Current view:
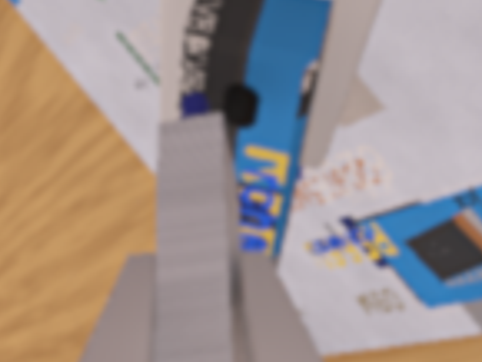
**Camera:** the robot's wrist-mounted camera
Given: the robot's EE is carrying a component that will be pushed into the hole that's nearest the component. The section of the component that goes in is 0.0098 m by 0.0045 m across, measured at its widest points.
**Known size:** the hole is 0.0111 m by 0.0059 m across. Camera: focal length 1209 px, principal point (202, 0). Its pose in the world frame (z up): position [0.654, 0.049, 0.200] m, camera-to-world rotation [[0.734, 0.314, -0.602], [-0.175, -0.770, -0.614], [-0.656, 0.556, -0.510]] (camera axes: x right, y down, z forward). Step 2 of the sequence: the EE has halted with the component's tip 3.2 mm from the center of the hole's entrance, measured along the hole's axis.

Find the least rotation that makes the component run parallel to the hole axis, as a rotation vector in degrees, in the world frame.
[3, -16, -3]
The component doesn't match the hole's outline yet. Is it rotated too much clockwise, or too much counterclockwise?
It's rotated too much counterclockwise.
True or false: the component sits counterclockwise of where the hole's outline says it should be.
True.
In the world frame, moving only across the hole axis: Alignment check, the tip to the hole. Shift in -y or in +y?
-y
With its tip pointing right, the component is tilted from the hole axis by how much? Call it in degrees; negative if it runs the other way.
-13
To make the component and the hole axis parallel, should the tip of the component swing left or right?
Right
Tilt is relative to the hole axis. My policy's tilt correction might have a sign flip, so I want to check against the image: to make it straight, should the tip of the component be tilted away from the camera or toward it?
The tip should be tilted toward the camera.
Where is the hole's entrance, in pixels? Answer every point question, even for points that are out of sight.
(240, 106)
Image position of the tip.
(197, 112)
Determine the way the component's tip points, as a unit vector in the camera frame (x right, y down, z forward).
[-0.02, -0.60, 0.80]
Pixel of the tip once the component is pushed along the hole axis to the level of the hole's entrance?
(201, 98)
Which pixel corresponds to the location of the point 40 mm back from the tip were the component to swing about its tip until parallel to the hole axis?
(128, 319)
